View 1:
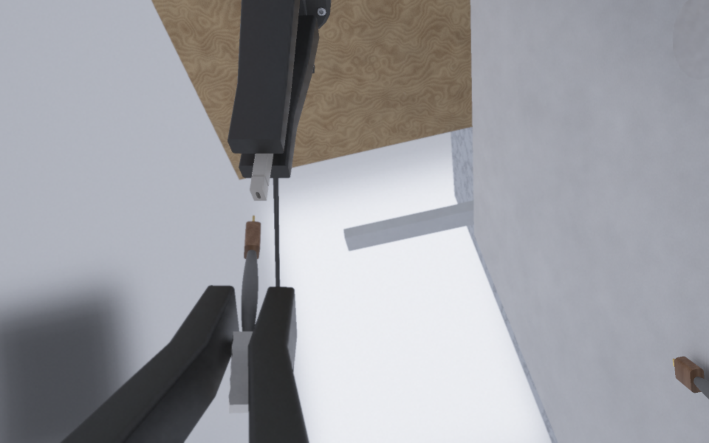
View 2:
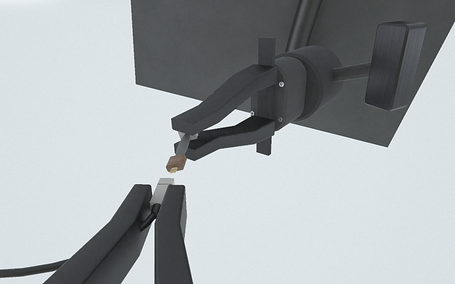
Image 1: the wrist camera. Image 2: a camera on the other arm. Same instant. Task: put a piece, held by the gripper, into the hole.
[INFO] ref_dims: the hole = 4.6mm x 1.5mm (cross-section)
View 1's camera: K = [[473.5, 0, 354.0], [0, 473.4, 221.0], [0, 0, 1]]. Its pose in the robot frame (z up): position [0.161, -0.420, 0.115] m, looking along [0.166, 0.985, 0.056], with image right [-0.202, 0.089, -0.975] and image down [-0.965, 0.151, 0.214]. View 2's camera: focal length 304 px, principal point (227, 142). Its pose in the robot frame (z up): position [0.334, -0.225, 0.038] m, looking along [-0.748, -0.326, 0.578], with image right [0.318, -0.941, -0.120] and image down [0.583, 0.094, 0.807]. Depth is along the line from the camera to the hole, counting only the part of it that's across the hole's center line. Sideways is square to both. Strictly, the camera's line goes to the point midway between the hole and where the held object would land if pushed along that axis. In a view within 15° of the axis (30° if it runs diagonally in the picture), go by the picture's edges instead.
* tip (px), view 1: (253, 218)
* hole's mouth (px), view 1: (258, 195)
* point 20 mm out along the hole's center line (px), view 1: (251, 241)
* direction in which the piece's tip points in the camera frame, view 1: [-0.07, -0.84, 0.54]
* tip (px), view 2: (172, 172)
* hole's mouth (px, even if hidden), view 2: (167, 181)
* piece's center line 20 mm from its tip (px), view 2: (179, 154)
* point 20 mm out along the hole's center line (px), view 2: (173, 164)
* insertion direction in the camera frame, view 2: [-0.02, 0.41, -0.91]
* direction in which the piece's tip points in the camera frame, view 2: [-0.08, 0.51, -0.86]
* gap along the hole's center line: 10.8 mm
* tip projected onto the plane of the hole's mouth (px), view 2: (169, 182)
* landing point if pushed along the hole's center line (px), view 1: (257, 193)
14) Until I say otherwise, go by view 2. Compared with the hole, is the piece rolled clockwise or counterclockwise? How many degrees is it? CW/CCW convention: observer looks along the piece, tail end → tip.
Unclear from this view: probably between 36° clockwise and 6° clockwise. I'd look again from closer, or from another side.
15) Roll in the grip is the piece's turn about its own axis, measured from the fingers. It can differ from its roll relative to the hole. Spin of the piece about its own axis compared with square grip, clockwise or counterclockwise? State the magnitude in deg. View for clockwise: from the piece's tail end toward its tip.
Unclear from this view: somewhere between 29° clockwise and 1° counterclockwise. A closer look or another angle would help.
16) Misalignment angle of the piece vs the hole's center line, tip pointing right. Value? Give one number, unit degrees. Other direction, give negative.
-1
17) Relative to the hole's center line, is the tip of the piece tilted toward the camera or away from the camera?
away
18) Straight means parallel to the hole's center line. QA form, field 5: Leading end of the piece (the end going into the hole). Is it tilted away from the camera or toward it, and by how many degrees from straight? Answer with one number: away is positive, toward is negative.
7°
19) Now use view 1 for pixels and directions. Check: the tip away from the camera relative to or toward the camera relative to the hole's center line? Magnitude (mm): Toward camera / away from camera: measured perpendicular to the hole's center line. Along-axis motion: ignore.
toward, 1.2 mm
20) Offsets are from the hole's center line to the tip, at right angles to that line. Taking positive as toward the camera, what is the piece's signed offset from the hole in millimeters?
+1.2 mm
